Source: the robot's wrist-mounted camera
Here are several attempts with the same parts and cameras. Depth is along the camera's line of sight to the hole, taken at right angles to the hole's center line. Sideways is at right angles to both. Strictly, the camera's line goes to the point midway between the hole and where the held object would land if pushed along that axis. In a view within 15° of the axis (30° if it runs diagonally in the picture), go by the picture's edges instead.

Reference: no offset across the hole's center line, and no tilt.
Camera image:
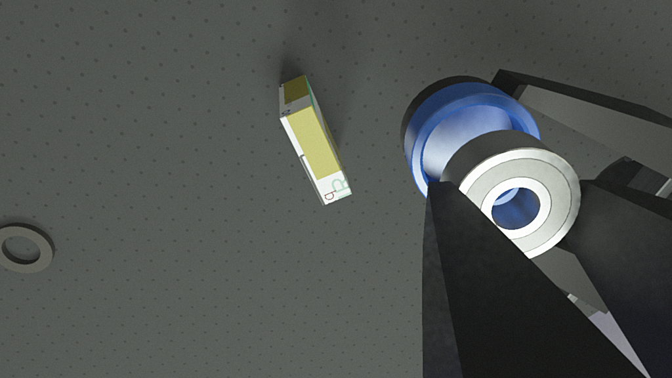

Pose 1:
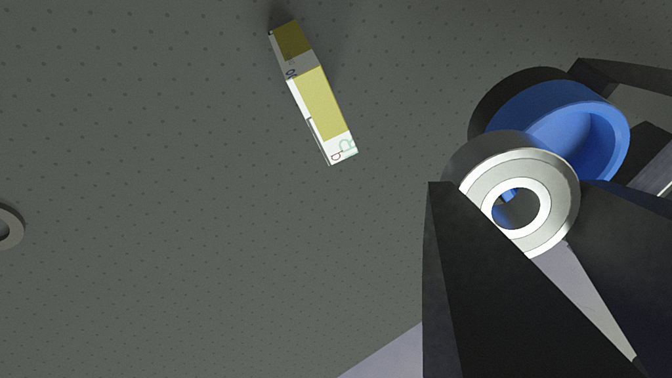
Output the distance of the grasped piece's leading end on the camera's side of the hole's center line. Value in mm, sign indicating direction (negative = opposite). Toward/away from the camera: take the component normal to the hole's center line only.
19.0
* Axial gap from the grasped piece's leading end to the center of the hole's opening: 10.1 mm

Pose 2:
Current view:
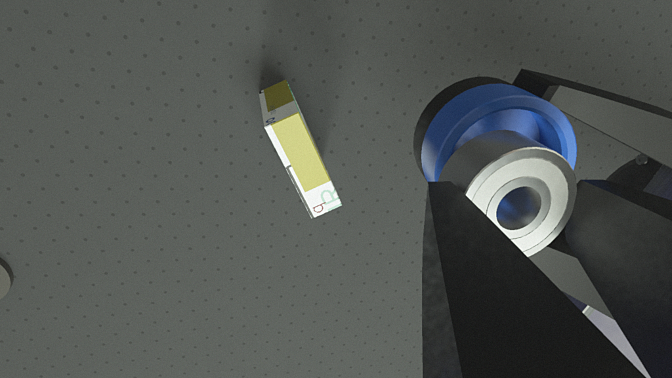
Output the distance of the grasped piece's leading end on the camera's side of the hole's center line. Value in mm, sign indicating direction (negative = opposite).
1.9
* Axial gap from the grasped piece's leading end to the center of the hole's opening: 4.3 mm

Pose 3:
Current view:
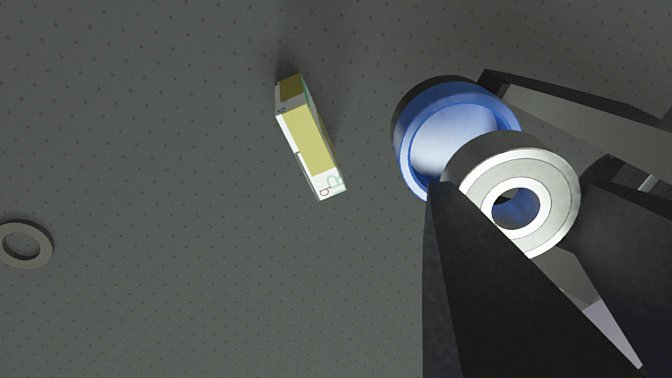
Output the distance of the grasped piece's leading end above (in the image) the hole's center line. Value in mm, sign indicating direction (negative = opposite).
1.3
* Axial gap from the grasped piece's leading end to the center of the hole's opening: 25.1 mm

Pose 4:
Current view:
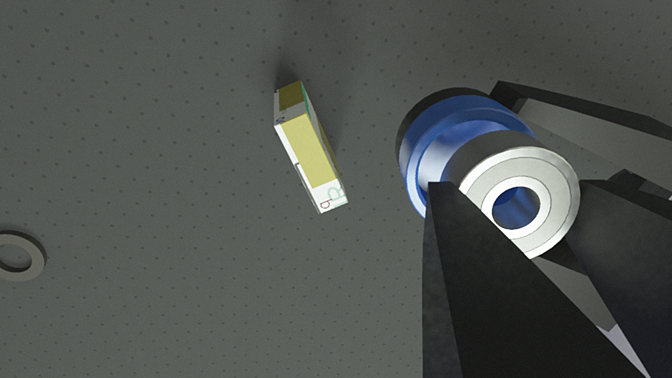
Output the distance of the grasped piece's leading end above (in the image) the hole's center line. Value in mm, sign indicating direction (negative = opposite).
1.8
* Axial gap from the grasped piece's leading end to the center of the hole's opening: 11.6 mm

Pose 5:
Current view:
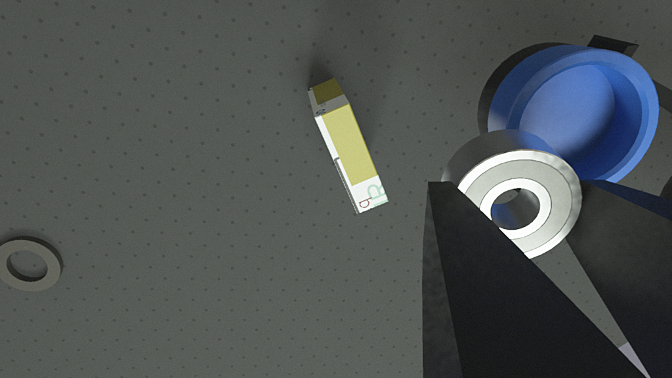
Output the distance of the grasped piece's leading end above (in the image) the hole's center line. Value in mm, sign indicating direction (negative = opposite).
-13.7
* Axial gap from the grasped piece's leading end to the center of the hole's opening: 2.9 mm

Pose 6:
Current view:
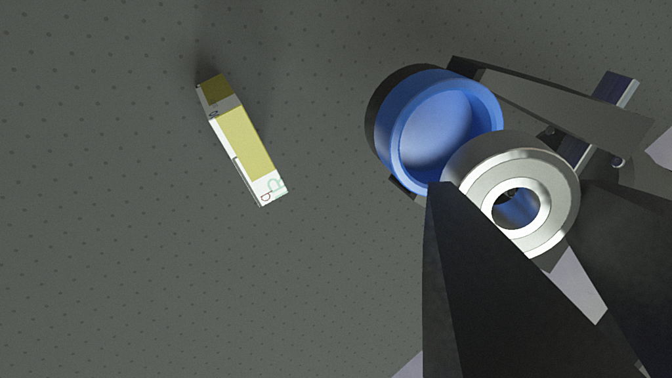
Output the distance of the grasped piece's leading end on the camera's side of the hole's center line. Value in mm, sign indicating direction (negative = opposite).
-1.6
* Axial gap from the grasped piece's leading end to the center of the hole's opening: 26.7 mm

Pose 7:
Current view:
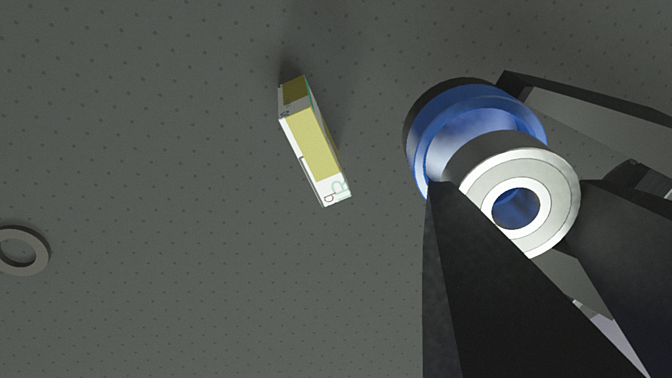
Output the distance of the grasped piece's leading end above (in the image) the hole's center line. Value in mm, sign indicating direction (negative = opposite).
-0.4
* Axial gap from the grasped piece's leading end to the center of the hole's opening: 14.8 mm
